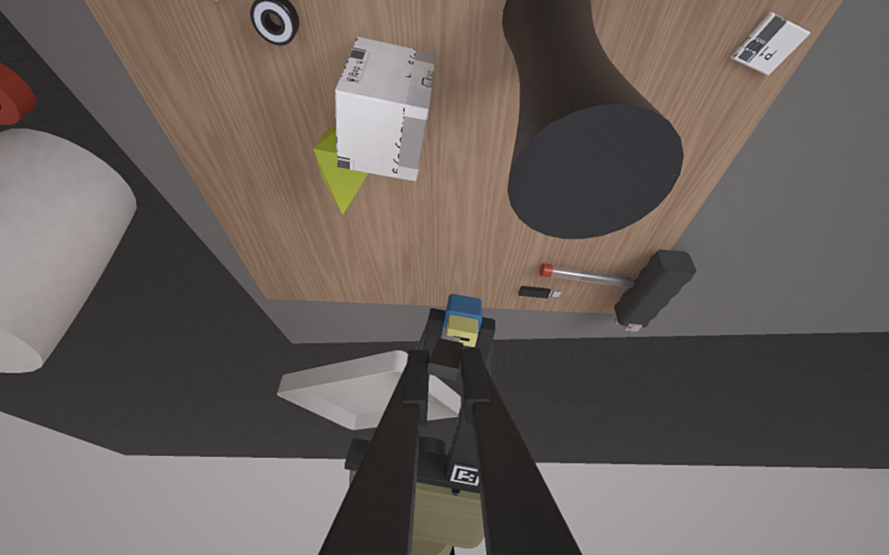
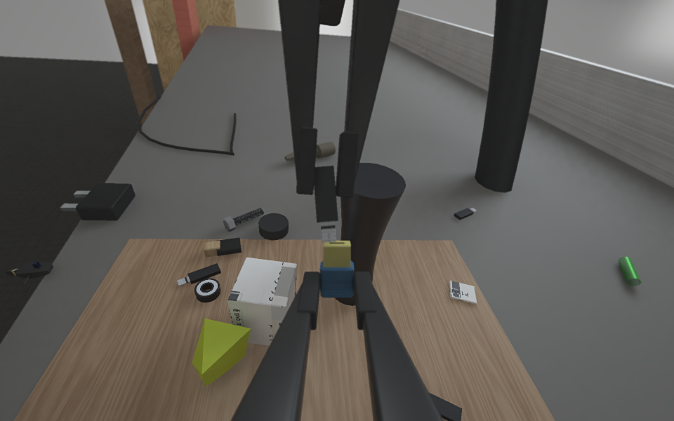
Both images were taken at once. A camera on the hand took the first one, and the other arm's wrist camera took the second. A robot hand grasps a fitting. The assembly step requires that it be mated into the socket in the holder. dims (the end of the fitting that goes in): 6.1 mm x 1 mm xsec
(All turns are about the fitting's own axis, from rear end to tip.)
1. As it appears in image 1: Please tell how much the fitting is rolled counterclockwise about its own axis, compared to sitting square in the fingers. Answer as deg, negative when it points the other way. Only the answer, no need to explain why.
-11

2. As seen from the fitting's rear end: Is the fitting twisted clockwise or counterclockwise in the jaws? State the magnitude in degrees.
11° clockwise

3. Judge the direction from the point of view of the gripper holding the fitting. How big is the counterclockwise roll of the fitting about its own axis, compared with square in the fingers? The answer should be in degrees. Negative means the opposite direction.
-11
